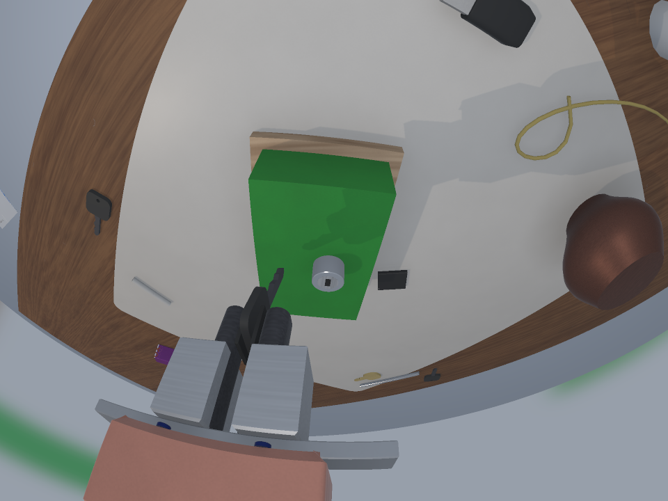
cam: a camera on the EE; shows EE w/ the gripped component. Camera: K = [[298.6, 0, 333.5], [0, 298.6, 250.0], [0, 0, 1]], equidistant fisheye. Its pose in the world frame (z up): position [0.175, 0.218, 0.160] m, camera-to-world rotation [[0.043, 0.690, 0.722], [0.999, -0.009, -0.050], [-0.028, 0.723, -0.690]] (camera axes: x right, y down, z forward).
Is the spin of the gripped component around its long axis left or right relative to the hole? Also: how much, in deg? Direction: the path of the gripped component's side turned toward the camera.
Hard to tell from this view: probably between 37 deg left and 1 deg left. I'd look again from closer, or from another side.
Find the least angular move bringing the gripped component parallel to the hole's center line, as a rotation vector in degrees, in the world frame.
[-5, 16, 0]
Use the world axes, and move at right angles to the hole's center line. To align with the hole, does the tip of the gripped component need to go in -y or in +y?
+y
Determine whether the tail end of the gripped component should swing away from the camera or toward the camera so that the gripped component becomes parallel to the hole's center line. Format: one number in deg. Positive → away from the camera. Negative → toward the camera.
+15
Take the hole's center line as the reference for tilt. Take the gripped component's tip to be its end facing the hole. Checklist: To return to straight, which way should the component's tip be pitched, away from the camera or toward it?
The tip should be pitched 15° toward the camera.
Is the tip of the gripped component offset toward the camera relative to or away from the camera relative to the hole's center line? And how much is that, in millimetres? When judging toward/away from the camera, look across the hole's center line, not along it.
Toward, 9.0 mm
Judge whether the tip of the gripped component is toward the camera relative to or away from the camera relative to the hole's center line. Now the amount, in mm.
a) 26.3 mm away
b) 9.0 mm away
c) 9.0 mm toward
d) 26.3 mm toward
c
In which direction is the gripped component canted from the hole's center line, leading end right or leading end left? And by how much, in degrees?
Right, 7 deg
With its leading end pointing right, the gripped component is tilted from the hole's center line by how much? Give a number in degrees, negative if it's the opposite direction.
+7
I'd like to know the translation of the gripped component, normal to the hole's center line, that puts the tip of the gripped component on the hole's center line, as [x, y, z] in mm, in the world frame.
[14.0, 25.2, 0.0]
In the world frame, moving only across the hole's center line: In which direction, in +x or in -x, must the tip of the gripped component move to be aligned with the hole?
+x
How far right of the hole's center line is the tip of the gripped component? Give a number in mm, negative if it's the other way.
-27.4
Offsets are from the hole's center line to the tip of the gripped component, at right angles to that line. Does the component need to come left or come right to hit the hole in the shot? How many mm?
Right, 27.4 mm
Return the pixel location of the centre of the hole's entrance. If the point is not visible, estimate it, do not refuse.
[327, 282]
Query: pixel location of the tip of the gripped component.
[281, 269]
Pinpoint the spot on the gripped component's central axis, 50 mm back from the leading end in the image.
[252, 333]
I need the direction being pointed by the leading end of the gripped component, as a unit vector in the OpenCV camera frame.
[0.12, -0.51, 0.85]
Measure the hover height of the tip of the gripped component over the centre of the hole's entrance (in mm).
1.4 mm
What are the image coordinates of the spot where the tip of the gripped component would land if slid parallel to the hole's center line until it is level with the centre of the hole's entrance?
[281, 267]
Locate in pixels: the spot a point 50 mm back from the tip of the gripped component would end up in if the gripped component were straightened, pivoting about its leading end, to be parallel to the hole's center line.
[267, 351]
